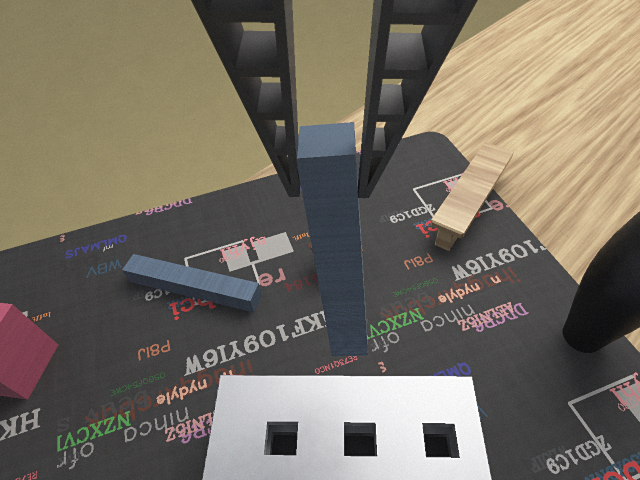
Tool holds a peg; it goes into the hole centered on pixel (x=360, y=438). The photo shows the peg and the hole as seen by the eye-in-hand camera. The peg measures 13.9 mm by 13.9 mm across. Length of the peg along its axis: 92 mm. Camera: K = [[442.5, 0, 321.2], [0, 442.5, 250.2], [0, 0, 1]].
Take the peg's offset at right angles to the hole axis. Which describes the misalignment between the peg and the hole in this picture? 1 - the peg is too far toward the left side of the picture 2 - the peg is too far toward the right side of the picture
1

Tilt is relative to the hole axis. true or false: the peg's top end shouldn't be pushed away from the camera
true

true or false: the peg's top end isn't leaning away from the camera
false

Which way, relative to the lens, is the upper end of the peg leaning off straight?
Away from the lens

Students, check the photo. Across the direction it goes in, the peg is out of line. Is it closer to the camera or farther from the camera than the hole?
Farther

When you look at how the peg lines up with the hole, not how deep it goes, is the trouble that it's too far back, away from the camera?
Yes

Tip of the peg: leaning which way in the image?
Right

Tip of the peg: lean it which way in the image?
Left

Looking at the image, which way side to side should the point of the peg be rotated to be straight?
Left
